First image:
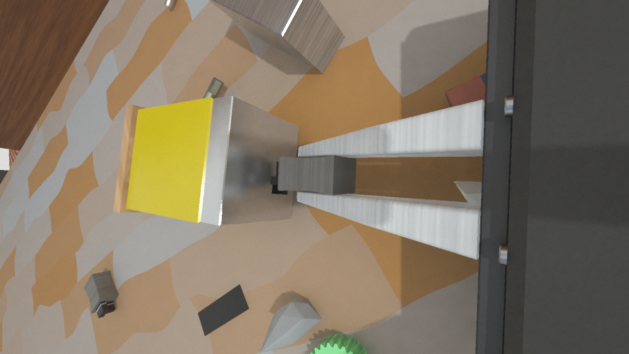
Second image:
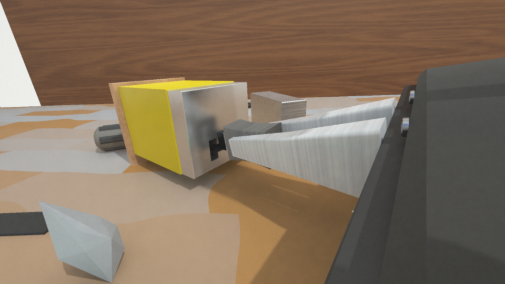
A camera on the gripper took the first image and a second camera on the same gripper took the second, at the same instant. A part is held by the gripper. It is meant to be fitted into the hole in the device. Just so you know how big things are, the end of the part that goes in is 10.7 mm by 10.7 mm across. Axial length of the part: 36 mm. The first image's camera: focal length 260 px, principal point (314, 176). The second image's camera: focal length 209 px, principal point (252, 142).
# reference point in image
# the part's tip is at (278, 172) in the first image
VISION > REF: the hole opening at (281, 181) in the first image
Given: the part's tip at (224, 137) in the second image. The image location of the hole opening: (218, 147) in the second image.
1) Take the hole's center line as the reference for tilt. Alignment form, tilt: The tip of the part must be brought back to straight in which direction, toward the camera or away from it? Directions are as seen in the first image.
The tip must be brought back 3° toward the camera.

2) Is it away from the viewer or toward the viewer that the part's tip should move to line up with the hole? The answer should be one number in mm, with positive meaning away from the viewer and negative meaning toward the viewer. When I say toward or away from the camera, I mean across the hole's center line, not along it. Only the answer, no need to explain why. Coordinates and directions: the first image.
+6

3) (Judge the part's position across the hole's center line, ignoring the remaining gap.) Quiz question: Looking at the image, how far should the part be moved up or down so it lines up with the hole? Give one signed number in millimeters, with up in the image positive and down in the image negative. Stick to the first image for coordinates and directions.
-4 mm

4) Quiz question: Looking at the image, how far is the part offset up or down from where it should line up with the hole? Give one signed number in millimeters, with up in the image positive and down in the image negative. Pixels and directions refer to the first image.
+4 mm
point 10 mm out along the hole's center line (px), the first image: (297, 182)
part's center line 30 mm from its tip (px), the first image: (333, 175)
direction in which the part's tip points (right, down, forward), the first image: [-0.84, -0.04, 0.55]
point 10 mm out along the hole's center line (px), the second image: (230, 151)
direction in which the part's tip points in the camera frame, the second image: [-0.79, -0.13, 0.60]
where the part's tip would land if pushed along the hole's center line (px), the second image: (221, 136)
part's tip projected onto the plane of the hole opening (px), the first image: (274, 172)
